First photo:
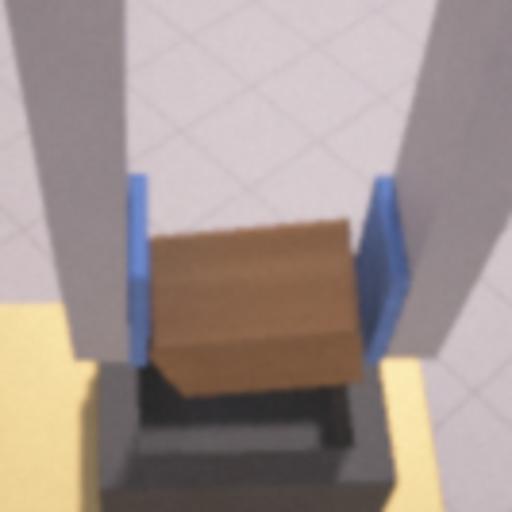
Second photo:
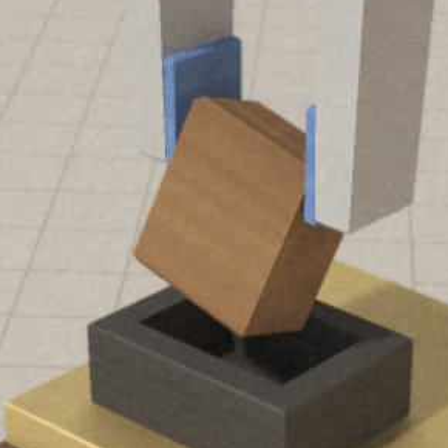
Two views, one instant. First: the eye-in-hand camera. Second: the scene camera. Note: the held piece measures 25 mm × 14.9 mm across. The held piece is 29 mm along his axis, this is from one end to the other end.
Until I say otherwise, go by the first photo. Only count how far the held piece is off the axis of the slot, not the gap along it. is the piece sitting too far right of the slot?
yes
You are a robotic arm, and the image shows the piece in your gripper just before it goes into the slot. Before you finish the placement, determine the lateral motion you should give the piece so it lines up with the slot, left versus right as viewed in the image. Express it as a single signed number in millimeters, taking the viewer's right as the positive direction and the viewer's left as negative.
-3 mm
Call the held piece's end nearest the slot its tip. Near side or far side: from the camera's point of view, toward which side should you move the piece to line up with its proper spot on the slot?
Near side
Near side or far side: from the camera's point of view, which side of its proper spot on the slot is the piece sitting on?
Far side
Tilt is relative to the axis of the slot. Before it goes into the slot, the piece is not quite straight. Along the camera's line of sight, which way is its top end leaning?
Toward the camera
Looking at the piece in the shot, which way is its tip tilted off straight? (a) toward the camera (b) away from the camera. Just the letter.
b
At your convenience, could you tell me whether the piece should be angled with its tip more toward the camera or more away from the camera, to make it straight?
Toward
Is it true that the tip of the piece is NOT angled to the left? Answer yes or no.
yes
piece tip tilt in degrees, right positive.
7.7
